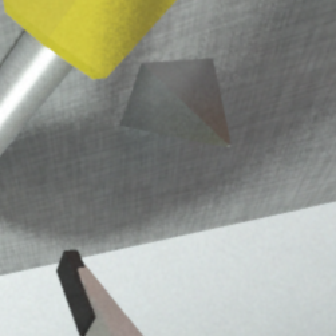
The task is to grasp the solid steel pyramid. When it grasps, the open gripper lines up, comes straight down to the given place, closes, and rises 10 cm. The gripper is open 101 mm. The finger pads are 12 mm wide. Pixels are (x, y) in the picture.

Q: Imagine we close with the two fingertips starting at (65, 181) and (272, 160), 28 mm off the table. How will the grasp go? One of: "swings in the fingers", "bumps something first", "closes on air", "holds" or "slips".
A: closes on air
